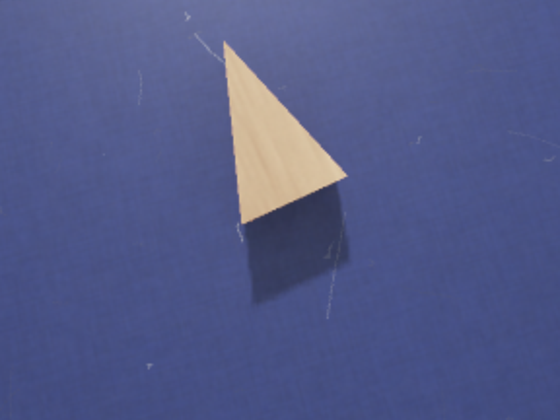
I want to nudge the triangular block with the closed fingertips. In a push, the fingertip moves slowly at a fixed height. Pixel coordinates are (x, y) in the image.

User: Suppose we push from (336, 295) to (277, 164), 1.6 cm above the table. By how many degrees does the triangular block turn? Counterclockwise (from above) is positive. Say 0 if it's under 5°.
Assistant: 0
